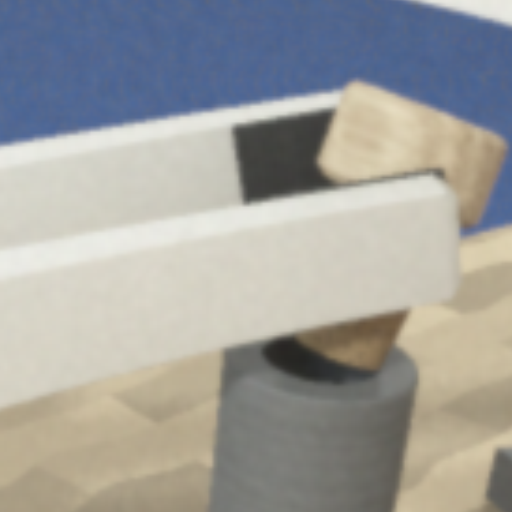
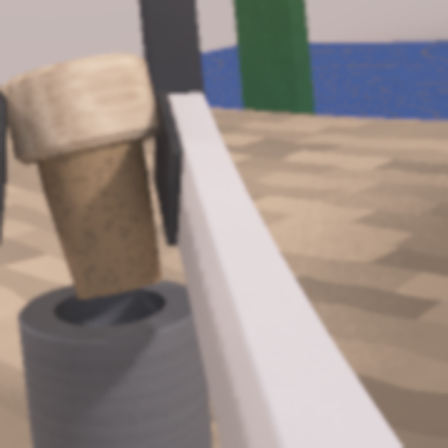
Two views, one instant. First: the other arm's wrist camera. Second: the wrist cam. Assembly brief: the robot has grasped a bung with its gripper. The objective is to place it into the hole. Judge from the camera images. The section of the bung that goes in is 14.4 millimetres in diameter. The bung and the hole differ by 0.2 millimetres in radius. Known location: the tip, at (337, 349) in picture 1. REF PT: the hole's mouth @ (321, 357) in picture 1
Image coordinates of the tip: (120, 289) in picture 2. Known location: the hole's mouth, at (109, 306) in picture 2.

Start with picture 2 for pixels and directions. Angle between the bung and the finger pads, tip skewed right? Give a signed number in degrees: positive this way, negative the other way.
12
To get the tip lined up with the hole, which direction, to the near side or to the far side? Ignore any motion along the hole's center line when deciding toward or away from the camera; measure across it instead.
Near side
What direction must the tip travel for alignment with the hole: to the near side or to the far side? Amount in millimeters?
Near side, 1.4 mm
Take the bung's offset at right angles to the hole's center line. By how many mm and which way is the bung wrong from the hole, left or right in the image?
1.6 mm right
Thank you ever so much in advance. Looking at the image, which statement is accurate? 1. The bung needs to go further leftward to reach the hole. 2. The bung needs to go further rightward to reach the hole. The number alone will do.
1
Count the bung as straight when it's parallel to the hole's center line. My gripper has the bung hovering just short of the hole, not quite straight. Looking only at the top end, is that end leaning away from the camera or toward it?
Away from the camera.
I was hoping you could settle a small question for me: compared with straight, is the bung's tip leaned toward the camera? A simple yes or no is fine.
Yes
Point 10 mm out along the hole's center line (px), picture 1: (331, 282)
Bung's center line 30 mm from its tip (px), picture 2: (73, 78)
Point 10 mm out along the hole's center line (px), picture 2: (103, 237)
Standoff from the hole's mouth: 1.8 mm
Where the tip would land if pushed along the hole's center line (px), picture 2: (121, 301)
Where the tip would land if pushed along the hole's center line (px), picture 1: (336, 363)
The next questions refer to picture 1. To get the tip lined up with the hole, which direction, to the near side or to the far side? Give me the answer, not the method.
Far side
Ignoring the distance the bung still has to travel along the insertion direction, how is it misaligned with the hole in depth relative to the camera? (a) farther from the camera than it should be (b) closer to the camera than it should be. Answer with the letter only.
b
